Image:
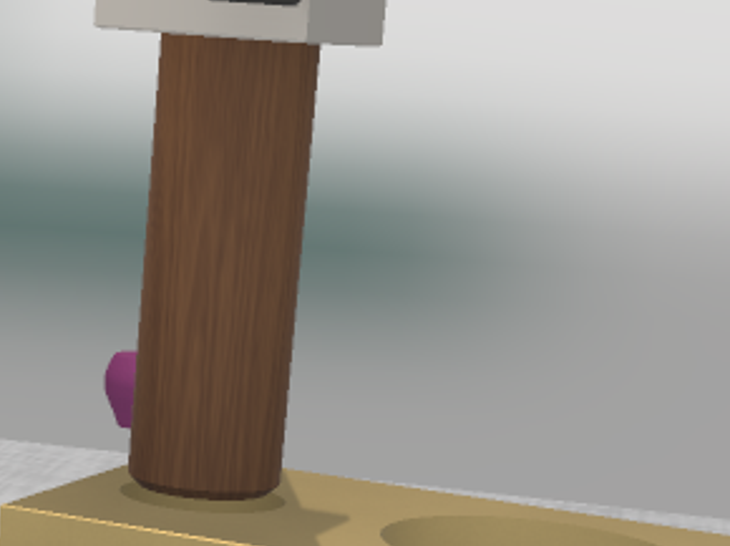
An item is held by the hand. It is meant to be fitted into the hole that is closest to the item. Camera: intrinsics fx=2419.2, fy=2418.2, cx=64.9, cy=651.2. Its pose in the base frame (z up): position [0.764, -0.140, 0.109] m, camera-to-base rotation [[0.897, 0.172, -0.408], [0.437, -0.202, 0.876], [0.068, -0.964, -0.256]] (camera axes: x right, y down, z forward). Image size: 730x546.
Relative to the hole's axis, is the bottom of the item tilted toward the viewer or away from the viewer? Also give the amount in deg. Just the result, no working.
0 deg
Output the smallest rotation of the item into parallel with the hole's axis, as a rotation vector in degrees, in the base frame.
[0, 0, 0]
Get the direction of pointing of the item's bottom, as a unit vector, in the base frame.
[0.00, 0.00, -1.00]
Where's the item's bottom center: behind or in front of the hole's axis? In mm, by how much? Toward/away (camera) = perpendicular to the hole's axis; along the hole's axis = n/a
Unclear from this view: probably between 9.0 mm in front and 2.0 mm behind. A closer look or another angle would help.
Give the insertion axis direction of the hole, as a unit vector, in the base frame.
[0.00, 0.00, -1.00]
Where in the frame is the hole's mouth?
[202, 495]
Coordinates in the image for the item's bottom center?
[202, 487]
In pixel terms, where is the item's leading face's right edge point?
[268, 492]
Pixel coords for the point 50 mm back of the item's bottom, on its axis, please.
[225, 214]
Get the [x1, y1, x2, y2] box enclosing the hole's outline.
[119, 479, 285, 513]
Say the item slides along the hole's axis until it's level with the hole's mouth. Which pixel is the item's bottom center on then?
[202, 495]
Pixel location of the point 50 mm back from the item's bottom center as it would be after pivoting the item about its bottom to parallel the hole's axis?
[225, 214]
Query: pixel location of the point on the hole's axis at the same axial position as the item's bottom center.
[203, 487]
